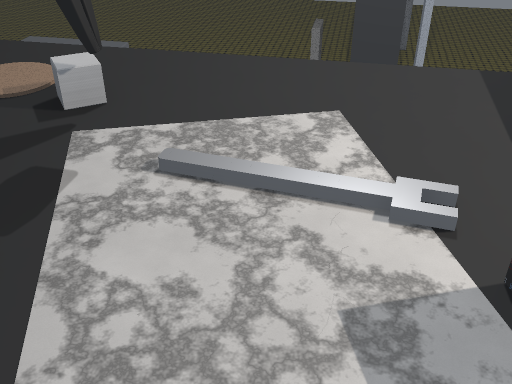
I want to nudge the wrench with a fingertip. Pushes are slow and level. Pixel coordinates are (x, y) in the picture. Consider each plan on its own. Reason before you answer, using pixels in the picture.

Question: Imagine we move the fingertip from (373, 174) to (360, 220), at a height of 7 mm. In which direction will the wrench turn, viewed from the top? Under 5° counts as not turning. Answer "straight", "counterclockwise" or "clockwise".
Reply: Center of mass: (312, 183)
Looking along the push, its line passes 42 mm left of the center of mass.
Pushing on the left turns it clockwise.
Answer: clockwise

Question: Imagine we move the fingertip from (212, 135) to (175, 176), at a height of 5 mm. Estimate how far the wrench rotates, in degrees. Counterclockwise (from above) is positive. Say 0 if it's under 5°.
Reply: Center of mass: (312, 183)
Looking along the push, its line passes 103 mm right of the center of mass.
Pushing on the right turns it counterclockwise.
Answer: 14

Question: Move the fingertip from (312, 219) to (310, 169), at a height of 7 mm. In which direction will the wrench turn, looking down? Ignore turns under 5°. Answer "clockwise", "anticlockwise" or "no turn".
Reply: Center of mass: (312, 183)
Looking along the push, its line passes 1 mm left of the center of mass.
That leaves almost no lever to turn it.
Answer: no turn
